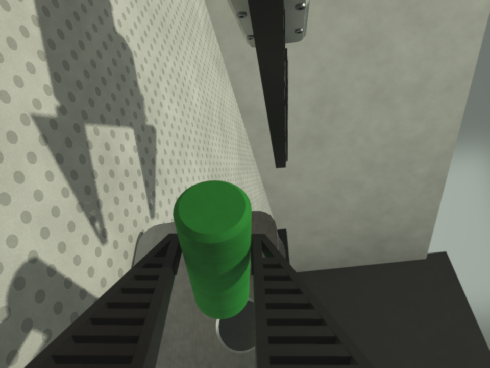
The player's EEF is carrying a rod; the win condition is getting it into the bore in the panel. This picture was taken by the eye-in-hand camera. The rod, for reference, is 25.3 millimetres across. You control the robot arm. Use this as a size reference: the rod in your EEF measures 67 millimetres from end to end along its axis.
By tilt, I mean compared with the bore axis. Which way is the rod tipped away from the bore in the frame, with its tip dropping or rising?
dropping
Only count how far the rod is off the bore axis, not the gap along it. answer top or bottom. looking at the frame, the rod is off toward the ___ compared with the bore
top
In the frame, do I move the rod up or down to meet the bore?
down
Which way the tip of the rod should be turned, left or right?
It should be turned to the right.
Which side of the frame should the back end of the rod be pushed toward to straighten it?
Left
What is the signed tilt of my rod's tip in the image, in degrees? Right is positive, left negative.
-15°
